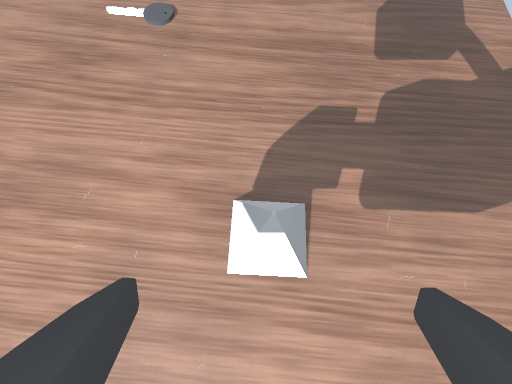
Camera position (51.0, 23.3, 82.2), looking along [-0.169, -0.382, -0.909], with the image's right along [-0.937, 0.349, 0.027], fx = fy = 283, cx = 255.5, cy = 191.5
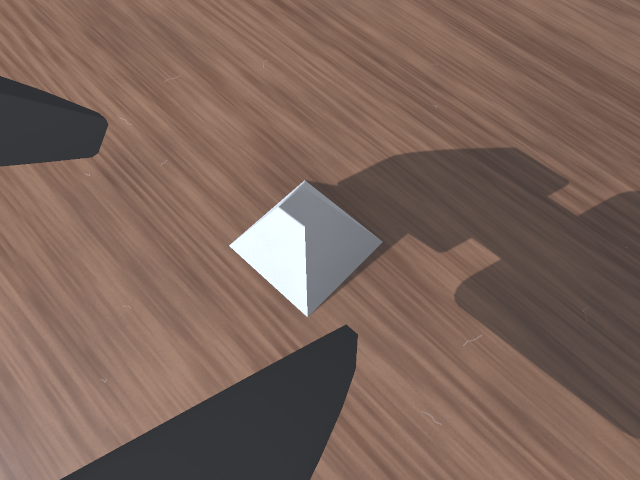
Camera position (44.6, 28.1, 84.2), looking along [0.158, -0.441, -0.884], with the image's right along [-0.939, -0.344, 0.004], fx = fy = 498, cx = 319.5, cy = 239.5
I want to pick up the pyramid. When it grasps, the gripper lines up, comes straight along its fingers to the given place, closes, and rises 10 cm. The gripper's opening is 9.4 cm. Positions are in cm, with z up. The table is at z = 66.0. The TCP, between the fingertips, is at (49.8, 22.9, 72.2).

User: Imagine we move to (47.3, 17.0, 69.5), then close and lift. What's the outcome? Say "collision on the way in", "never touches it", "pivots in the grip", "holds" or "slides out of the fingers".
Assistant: never touches it

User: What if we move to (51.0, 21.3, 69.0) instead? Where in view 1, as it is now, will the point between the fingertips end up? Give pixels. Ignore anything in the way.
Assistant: (232, 277)

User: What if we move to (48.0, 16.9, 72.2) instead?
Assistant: (264, 140)

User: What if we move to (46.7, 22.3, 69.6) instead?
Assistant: (332, 261)

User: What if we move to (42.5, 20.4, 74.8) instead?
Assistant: (460, 131)

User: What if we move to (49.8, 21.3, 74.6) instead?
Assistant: (265, 232)
